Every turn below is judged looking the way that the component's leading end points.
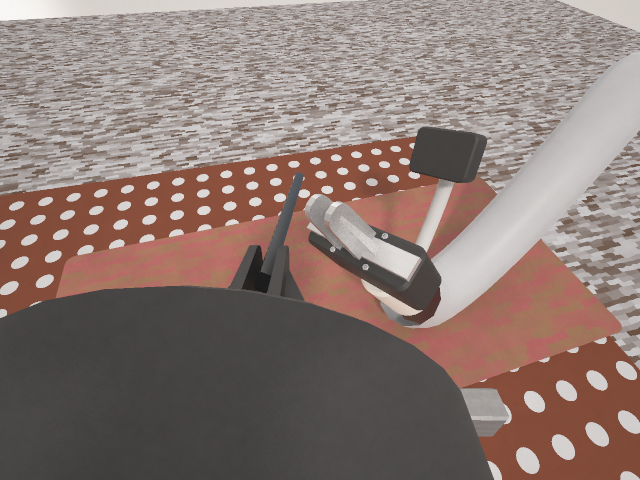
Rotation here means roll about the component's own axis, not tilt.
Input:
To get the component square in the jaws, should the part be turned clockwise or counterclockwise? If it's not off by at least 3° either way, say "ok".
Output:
counterclockwise
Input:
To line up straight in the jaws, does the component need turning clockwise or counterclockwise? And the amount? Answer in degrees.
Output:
counterclockwise, 22°
